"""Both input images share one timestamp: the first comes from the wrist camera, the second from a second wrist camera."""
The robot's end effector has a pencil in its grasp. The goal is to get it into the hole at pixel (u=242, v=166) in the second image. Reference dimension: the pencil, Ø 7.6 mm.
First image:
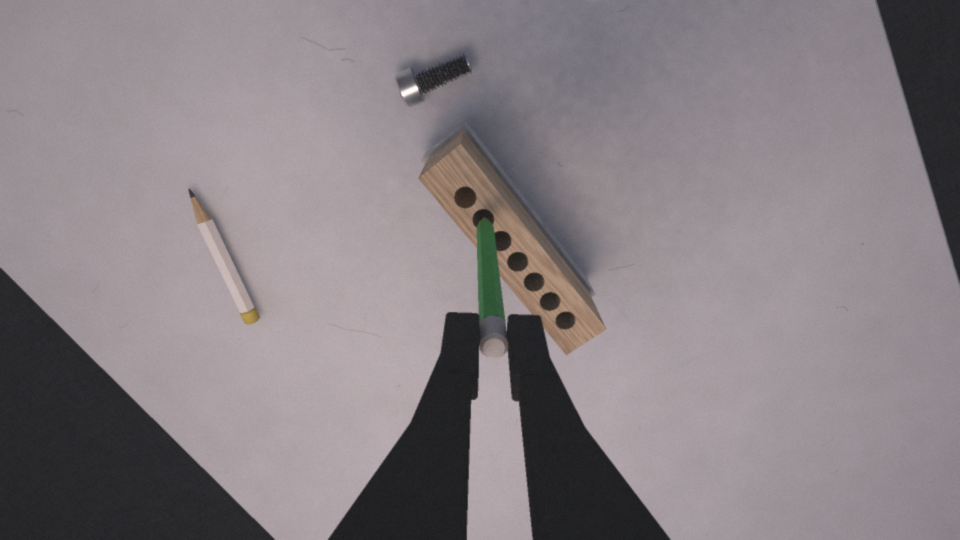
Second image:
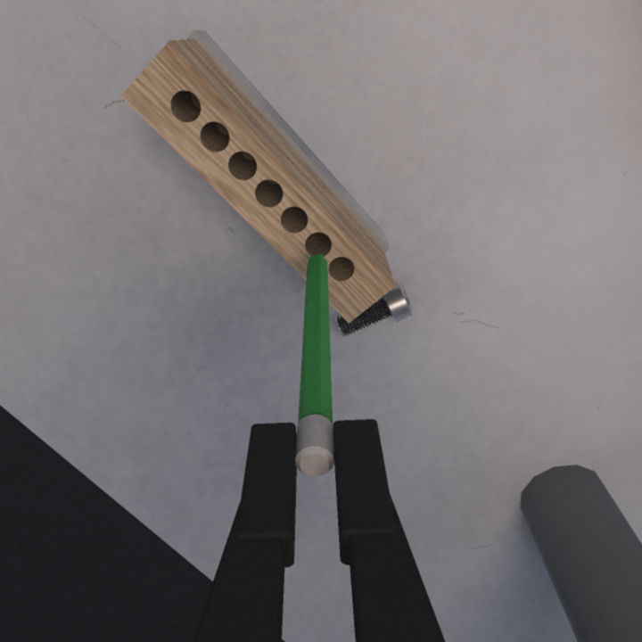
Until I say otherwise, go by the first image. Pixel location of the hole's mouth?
(534, 282)

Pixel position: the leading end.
(484, 217)

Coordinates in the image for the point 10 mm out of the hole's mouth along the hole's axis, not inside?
(536, 290)

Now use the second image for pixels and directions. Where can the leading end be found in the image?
(317, 249)

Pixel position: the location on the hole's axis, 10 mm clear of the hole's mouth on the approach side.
(239, 172)

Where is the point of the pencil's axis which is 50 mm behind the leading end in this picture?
(316, 306)

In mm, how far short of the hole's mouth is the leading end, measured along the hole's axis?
1 mm

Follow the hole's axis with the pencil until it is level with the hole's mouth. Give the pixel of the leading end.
(317, 248)

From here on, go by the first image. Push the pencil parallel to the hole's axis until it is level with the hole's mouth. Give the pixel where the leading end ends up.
(484, 217)

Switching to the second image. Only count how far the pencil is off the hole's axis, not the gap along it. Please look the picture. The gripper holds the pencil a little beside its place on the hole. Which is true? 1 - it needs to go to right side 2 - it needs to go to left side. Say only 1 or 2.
2

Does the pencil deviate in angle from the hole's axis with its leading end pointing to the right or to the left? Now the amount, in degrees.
right, 1 degree

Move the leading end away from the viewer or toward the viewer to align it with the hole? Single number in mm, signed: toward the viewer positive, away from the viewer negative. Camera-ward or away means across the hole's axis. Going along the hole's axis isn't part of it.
+25

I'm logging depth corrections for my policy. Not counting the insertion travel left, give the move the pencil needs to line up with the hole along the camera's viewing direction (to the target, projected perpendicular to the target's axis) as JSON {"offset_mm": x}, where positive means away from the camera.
{"offset_mm": -25}
